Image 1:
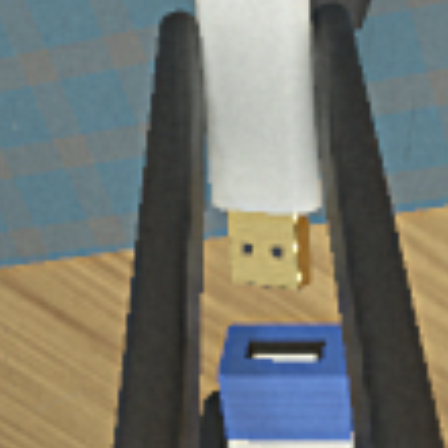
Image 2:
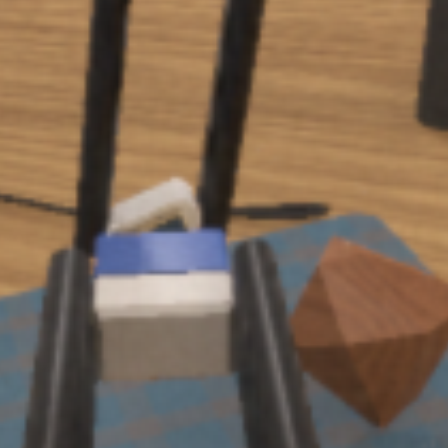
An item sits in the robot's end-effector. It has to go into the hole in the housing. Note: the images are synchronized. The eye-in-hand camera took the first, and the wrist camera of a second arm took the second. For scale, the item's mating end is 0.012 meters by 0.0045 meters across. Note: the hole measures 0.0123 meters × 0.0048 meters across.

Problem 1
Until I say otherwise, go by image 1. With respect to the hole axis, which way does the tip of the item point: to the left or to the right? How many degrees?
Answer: 2° left
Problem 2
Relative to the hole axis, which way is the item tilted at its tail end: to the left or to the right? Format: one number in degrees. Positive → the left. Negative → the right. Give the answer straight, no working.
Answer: -2
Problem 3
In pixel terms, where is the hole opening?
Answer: (285, 349)
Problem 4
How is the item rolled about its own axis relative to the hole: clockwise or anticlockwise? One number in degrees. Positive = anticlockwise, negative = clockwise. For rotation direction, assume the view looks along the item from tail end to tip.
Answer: -22
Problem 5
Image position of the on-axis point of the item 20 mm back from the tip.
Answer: (262, 154)
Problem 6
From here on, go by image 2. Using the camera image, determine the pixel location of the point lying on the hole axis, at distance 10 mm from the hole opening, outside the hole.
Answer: (160, 240)
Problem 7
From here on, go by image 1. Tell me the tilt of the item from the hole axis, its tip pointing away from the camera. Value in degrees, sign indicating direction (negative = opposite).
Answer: -17
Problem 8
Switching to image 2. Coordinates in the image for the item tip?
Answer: (154, 240)
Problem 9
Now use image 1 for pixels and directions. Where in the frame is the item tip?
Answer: (272, 282)
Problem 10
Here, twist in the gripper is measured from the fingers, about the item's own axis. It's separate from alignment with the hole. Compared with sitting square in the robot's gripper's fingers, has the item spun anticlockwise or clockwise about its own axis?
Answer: Clockwise
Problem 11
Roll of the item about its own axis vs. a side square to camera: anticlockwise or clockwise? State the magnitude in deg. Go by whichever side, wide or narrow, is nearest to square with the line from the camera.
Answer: 31° clockwise
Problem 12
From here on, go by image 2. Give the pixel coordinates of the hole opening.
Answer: (161, 267)
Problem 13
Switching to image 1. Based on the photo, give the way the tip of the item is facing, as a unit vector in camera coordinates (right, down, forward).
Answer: [0.07, 0.99, 0.13]
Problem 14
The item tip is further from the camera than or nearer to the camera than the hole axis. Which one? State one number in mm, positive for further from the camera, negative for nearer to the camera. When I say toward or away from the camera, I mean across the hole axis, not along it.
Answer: +1.2
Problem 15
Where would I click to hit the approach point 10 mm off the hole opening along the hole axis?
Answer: (279, 297)
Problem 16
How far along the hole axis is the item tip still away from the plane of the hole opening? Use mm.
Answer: 12.0 mm
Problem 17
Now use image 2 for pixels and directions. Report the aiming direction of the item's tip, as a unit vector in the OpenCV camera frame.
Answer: [0.02, 0.20, -0.98]
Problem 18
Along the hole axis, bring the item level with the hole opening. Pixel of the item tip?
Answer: (155, 273)
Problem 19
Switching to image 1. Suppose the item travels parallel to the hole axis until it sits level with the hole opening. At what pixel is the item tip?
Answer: (279, 345)
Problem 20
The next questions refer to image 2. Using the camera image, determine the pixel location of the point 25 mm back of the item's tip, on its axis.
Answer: (152, 221)
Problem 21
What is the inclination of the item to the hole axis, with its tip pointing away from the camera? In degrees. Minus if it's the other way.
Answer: -18
